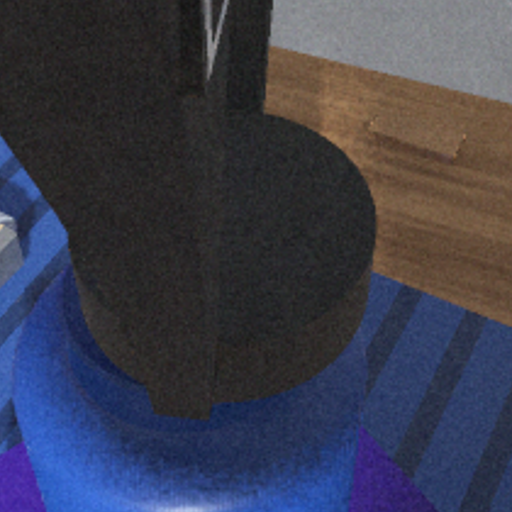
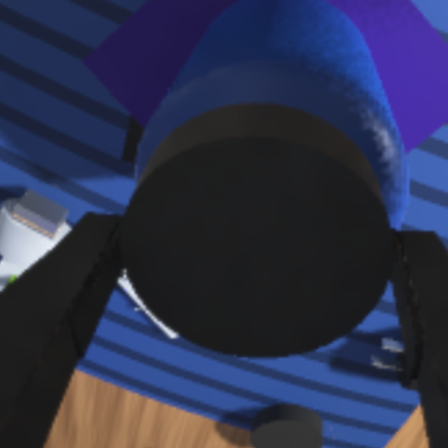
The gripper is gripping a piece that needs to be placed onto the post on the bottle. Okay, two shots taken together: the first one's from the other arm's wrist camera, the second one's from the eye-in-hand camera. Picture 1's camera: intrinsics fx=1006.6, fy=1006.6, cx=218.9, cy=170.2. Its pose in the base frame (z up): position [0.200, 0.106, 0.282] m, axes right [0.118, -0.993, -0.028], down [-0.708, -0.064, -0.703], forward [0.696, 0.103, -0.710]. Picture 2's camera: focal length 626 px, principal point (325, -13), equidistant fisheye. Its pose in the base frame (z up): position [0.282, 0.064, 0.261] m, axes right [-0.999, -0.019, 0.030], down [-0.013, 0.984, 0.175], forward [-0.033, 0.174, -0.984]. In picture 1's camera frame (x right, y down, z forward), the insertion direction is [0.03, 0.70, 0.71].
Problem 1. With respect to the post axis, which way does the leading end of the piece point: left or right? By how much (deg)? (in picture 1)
0°
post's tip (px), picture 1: (182, 285)
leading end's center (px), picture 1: (223, 276)
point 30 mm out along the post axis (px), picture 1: (169, 131)
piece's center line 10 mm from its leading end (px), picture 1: (222, 231)
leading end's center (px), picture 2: (259, 215)
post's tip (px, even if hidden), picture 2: (266, 239)
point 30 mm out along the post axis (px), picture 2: (254, 358)
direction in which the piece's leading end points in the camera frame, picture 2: [-0.06, -0.17, 0.98]
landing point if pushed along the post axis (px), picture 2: (260, 210)
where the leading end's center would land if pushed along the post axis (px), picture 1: (224, 283)
